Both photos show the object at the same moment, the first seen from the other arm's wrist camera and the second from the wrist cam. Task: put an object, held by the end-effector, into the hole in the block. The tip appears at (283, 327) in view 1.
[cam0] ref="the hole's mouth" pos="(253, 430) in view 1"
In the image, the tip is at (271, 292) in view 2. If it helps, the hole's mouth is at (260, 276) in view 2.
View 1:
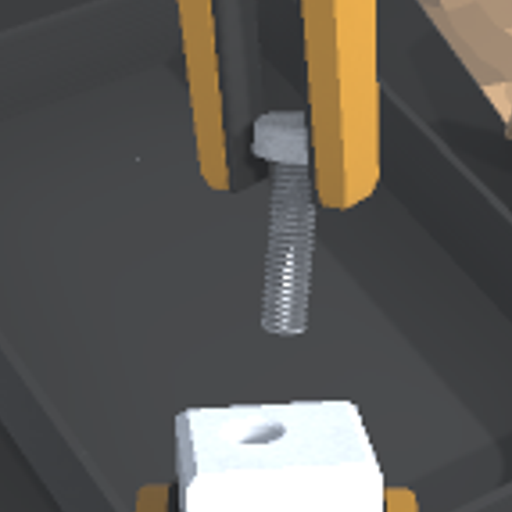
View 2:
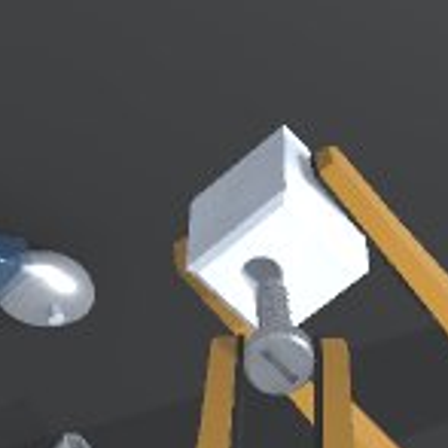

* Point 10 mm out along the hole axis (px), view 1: (251, 347)
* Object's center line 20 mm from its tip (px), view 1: (298, 145)
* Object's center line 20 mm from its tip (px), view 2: (278, 357)
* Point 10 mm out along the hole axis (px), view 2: (260, 310)
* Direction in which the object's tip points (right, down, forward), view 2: [-0.06, -0.46, 0.88]
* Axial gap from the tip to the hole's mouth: 11.3 mm
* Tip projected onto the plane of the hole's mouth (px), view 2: (270, 254)
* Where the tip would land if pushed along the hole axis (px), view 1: (284, 422)
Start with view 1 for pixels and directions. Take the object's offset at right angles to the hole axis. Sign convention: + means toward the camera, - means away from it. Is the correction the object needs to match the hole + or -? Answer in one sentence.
The correction is +.
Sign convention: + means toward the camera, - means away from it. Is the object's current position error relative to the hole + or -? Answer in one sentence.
The error is -.
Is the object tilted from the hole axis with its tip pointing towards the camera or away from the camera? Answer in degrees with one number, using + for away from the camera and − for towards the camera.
-3
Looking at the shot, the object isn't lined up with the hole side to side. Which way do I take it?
Left
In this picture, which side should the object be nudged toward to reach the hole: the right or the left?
It should be nudged toward the left.
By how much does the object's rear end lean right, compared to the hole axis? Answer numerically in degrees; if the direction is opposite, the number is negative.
5
